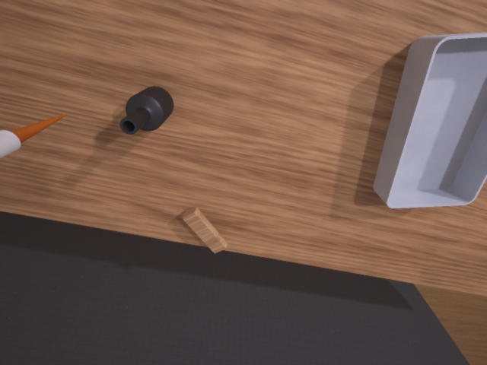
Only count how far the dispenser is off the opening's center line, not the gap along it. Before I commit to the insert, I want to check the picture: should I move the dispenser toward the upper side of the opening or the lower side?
Move it toward the lower side in the picture.
